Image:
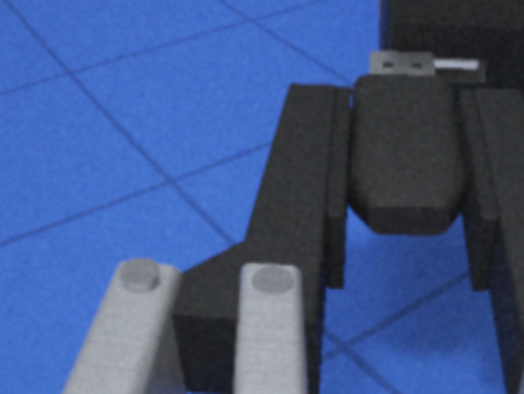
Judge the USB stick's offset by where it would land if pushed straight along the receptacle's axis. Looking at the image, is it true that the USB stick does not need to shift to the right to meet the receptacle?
No

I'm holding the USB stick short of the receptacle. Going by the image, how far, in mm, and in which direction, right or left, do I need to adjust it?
9.8 mm, right

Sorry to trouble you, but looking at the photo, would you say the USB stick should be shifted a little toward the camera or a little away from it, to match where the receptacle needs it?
away

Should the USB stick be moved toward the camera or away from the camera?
away from the camera

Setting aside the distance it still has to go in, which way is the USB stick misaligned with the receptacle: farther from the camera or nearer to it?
Nearer
